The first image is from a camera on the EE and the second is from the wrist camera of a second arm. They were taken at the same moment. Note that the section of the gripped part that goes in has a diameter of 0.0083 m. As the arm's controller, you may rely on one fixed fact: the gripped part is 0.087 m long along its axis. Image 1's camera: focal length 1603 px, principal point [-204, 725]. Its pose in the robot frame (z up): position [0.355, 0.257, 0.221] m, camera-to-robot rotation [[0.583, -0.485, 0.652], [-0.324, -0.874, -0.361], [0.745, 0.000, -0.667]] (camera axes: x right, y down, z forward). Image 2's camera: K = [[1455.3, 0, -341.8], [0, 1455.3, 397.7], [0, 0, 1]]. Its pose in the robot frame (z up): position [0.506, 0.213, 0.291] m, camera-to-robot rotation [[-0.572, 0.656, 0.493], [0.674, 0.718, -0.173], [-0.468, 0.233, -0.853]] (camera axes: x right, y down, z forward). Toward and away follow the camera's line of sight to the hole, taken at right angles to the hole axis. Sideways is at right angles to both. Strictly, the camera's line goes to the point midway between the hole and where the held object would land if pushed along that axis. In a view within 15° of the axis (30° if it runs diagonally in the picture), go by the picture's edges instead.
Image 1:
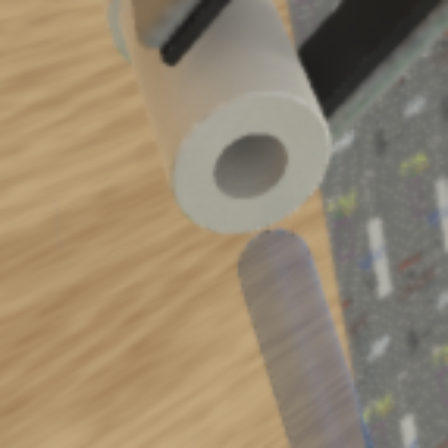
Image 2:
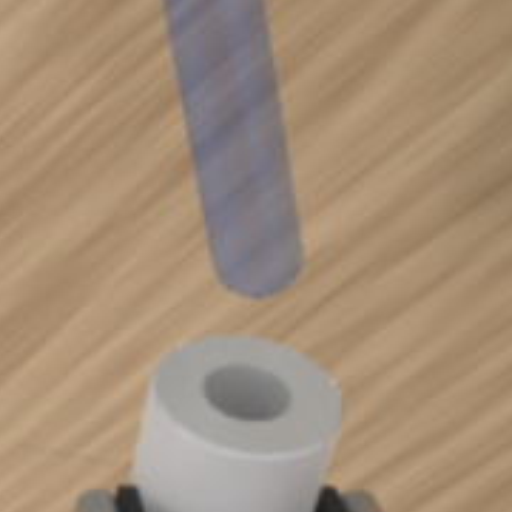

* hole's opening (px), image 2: [246, 392]

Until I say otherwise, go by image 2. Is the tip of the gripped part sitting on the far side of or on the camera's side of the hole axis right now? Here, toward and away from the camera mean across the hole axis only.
far side

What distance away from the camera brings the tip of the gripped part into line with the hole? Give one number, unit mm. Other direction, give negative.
-1.3
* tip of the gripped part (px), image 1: [265, 237]

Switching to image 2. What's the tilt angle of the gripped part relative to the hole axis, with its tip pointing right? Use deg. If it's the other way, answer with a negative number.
20

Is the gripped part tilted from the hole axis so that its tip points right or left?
right
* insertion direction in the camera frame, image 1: [-0.03, -0.78, 0.63]
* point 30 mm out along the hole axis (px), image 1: [307, 322]
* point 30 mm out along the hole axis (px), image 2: [313, 147]

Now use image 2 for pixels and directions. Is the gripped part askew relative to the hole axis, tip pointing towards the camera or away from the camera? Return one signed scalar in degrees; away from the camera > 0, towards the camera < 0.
-6
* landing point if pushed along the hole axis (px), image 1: [244, 178]
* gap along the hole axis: 12.1 mm
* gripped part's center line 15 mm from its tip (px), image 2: [239, 155]
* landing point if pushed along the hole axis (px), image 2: [239, 382]
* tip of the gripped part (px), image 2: [263, 292]
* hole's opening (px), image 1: [250, 166]
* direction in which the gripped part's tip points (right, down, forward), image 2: [0.34, 0.83, 0.45]
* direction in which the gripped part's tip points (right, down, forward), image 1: [-0.17, -0.93, 0.33]
